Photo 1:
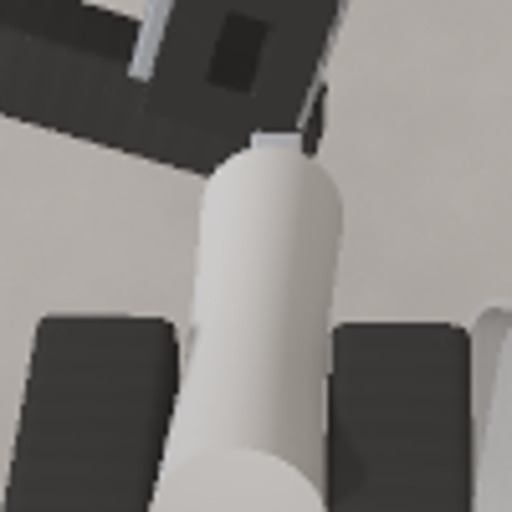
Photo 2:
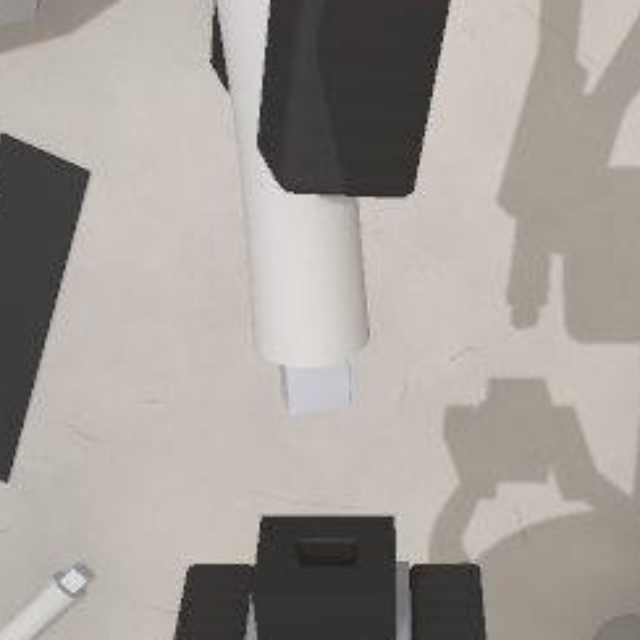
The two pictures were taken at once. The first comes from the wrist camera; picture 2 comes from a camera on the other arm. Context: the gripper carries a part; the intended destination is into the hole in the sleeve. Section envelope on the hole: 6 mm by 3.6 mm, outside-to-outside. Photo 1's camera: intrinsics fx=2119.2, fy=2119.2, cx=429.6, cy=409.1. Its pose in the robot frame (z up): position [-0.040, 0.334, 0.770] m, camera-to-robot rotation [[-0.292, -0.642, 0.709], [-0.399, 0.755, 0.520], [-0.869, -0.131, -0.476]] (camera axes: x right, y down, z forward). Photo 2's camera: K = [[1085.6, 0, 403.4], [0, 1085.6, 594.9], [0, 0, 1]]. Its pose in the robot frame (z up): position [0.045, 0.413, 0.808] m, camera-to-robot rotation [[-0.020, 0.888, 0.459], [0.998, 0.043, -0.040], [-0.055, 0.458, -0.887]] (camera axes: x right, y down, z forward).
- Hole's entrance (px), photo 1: (240,55)
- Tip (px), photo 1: (277,168)
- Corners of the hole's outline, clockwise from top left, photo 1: (228,11), (276,27), (252,97), (205,82)
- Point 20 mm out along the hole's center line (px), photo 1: (219,186)
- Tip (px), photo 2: (316,400)
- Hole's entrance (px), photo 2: (325,553)
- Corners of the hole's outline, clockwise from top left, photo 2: (296,540), (356,540), (355,565), (294,565)
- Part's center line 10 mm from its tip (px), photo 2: (309,302)
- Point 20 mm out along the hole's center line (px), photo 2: (314,383)
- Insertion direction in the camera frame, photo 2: [0.00, 0.70, 0.71]
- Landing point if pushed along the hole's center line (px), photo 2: (325,528)
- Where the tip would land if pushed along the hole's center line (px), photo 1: (289,68)

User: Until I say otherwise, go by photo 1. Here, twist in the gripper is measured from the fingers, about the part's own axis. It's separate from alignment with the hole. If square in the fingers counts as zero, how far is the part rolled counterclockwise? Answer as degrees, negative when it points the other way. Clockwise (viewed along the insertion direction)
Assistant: 0

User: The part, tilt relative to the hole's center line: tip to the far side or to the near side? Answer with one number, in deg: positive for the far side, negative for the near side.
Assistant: 1

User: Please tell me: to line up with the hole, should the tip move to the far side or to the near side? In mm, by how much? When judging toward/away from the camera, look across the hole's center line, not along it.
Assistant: 0 mm

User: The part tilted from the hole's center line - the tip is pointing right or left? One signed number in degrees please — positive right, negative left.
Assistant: 0

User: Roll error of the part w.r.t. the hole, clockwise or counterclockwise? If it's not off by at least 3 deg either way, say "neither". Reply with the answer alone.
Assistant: Counterclockwise

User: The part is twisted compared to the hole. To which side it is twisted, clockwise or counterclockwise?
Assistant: Counterclockwise

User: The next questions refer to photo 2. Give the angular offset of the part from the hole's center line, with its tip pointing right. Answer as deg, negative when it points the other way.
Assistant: 1
